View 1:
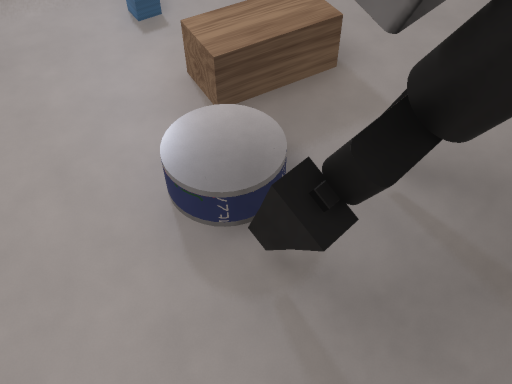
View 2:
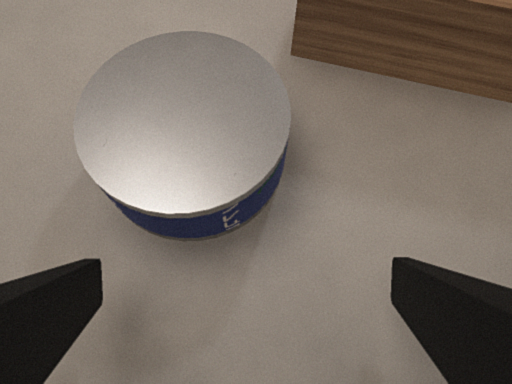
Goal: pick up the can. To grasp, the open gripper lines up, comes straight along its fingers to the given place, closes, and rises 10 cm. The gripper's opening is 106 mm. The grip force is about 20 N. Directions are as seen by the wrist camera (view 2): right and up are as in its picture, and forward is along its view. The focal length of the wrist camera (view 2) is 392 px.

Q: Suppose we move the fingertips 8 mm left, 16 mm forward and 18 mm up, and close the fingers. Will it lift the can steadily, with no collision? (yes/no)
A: no

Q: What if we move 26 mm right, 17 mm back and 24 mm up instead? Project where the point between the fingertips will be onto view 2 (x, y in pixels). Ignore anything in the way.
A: (326, 217)

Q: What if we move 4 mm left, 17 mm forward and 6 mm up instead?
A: (239, 255)

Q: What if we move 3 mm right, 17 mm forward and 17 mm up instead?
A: (254, 229)

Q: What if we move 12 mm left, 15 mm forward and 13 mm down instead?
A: (217, 303)
